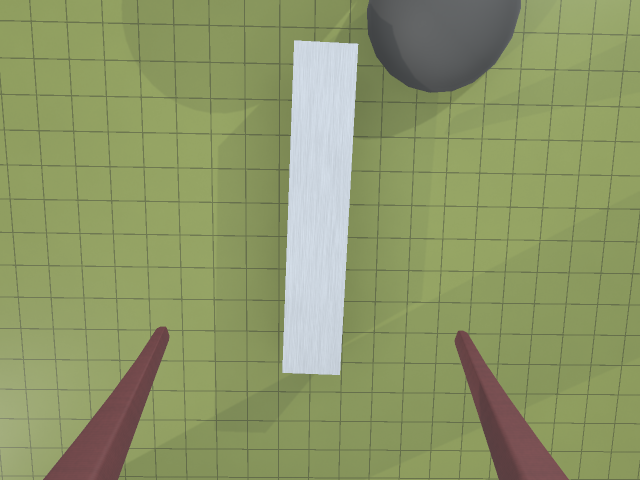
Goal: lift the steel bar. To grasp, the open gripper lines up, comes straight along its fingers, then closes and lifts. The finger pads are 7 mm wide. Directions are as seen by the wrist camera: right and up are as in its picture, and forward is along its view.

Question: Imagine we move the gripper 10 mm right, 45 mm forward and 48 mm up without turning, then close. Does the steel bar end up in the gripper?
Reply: Yes

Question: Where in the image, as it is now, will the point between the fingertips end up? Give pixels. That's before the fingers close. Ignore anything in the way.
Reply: (336, 203)

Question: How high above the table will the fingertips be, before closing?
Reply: 29 mm
